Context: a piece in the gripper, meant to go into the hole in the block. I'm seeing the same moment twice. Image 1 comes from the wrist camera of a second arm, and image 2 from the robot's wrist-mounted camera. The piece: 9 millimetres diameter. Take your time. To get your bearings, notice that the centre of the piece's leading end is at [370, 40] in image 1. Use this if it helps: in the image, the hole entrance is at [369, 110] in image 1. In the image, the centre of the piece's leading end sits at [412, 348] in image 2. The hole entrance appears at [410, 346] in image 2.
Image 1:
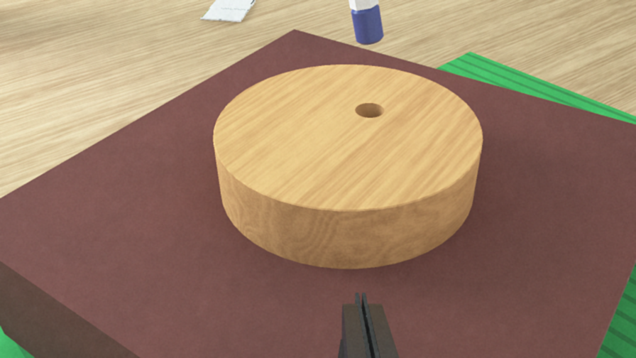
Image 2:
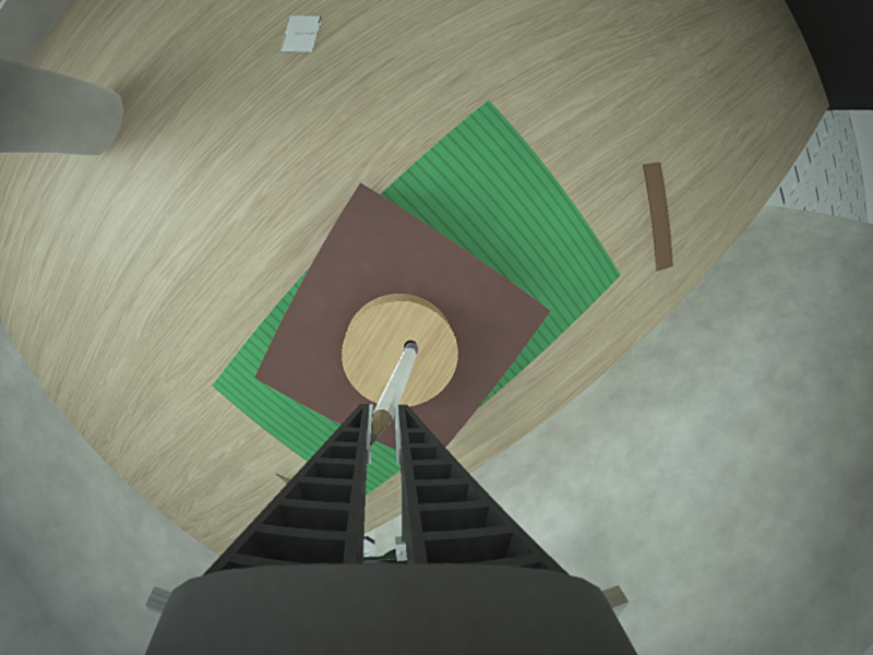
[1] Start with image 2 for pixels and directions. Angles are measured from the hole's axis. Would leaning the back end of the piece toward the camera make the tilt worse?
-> Yes

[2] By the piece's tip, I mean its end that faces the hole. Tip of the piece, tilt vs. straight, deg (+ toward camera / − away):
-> -7.3°

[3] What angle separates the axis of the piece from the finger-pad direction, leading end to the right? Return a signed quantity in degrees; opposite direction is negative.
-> 11.3

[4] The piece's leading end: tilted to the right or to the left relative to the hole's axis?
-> right

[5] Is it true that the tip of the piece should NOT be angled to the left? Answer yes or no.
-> no

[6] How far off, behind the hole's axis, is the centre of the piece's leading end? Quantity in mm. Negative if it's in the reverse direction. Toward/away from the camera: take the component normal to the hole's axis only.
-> -7

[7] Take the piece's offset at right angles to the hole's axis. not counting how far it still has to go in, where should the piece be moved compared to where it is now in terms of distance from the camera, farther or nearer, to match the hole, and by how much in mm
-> farther, 7 mm
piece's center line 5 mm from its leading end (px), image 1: [367, 25]
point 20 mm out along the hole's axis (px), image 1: [371, 54]
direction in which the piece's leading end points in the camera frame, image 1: [0.21, 0.84, 0.50]
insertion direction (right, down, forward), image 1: [0.02, 0.80, 0.60]
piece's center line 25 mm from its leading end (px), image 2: [406, 361]
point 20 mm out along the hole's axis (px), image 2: [412, 357]
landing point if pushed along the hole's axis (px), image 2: [410, 337]
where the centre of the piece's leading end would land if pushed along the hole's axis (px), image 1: [368, 99]
